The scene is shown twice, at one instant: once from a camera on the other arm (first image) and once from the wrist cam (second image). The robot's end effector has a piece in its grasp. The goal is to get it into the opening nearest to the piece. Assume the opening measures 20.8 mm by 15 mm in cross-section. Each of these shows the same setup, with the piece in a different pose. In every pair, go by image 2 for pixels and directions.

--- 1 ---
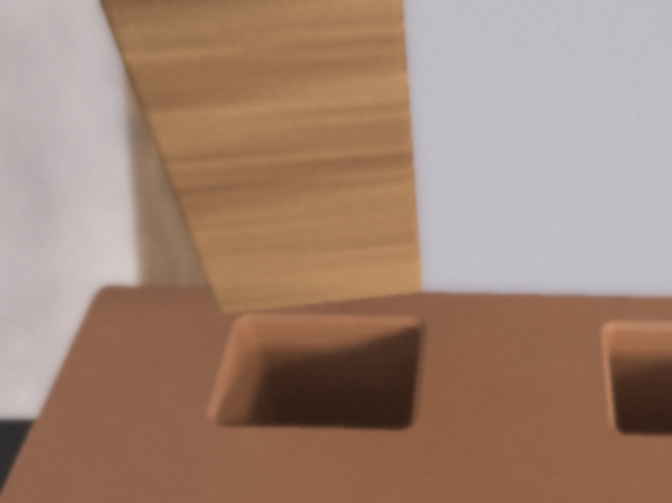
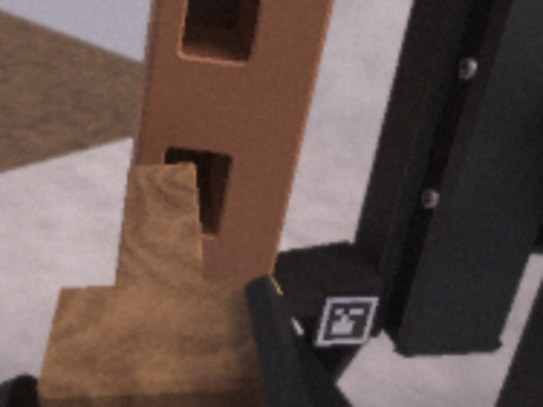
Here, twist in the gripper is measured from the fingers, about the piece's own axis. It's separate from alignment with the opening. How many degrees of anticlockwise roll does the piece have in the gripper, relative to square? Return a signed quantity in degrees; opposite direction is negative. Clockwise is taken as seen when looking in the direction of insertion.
-22
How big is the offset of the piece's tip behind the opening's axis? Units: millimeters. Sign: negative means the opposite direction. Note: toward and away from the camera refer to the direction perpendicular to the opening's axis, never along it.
-1.8
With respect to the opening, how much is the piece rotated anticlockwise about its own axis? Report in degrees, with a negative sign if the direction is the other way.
11
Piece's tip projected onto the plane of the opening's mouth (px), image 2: [164, 188]

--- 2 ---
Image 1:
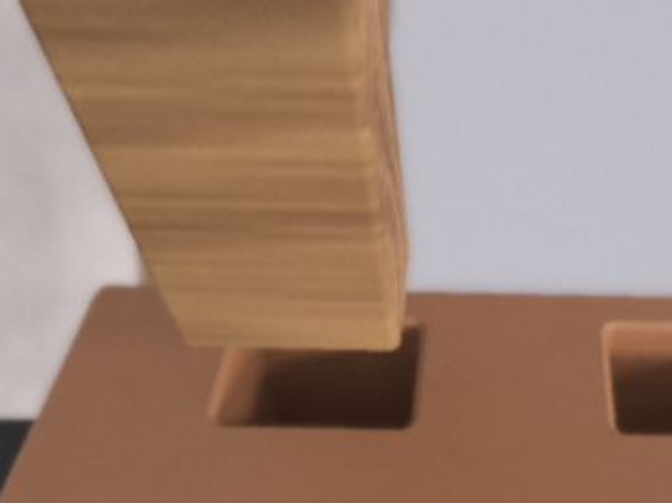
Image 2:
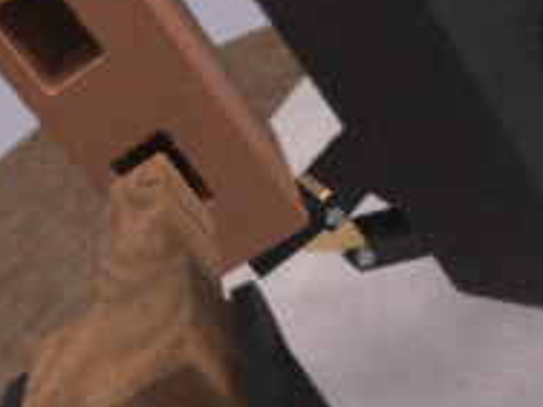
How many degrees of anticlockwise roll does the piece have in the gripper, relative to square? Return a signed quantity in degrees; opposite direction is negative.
10
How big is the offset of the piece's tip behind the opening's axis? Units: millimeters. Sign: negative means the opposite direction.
0.1
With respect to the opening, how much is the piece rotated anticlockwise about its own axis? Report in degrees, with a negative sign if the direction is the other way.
0
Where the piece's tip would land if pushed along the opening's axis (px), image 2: [161, 183]

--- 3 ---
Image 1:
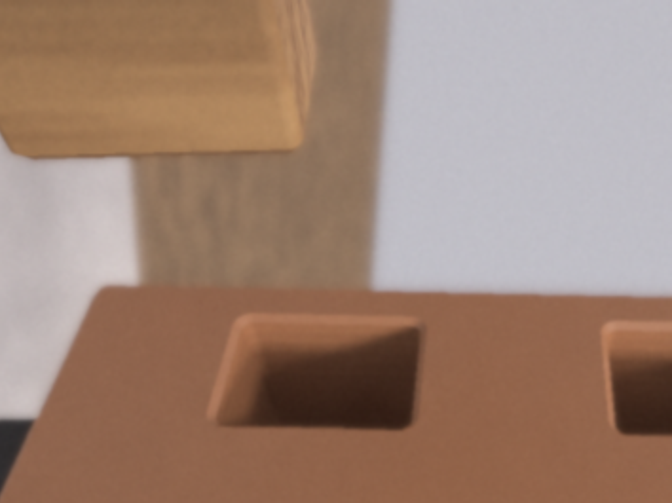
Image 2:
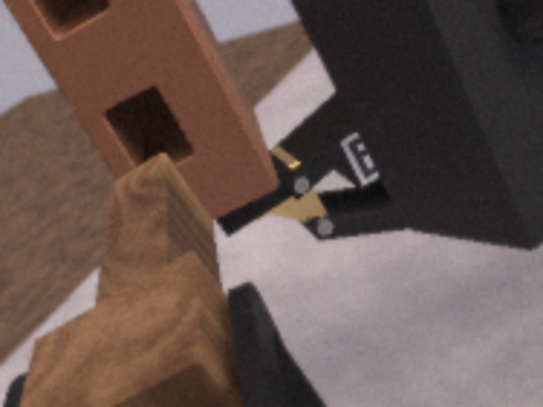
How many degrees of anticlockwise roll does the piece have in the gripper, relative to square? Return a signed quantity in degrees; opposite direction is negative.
7
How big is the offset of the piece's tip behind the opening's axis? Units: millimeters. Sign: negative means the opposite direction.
4.5
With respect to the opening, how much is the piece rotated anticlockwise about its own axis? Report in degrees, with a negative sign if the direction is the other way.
4
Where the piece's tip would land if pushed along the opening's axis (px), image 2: [161, 151]

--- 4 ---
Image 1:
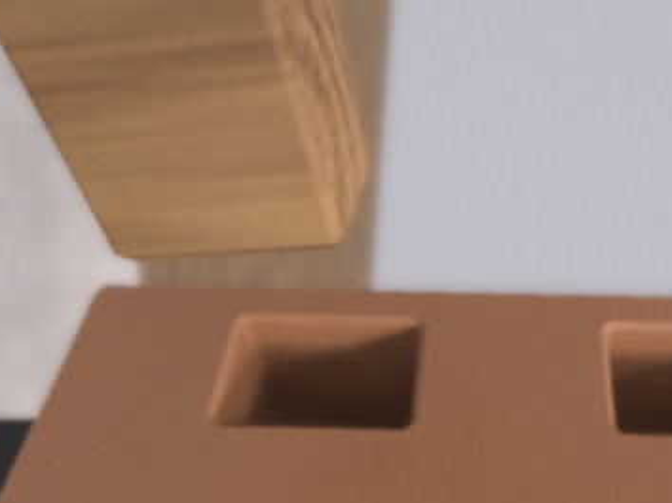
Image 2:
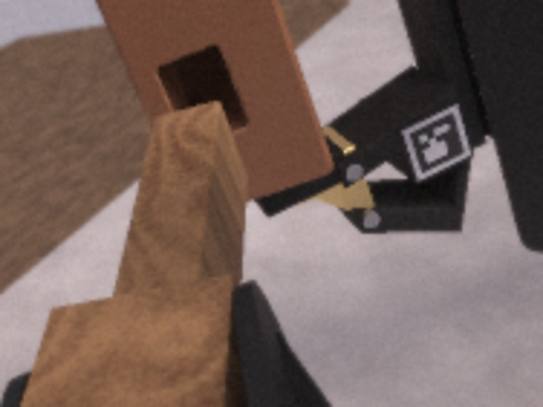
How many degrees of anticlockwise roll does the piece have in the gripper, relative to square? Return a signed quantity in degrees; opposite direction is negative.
-5
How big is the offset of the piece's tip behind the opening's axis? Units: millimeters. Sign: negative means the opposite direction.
3.6
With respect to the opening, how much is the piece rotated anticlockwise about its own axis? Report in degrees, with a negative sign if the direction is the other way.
-2
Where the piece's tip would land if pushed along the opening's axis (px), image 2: [200, 113]

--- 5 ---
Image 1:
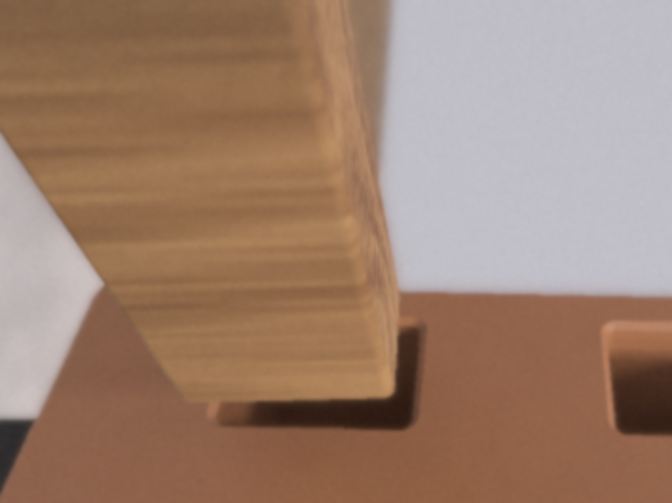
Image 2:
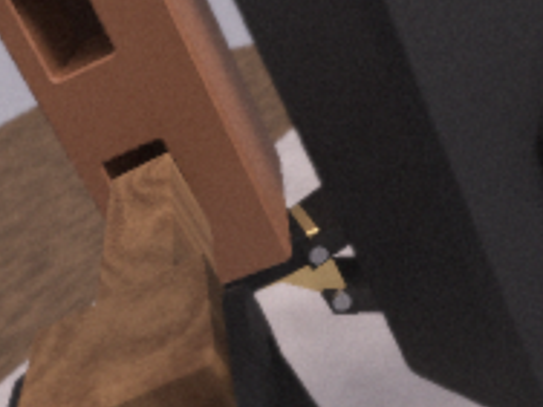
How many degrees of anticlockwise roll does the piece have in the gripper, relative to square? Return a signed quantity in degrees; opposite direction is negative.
3
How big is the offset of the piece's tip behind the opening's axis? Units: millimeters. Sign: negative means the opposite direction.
-1.0
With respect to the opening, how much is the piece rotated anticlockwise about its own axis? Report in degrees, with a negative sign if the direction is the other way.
2
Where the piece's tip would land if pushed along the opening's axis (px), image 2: [163, 189]
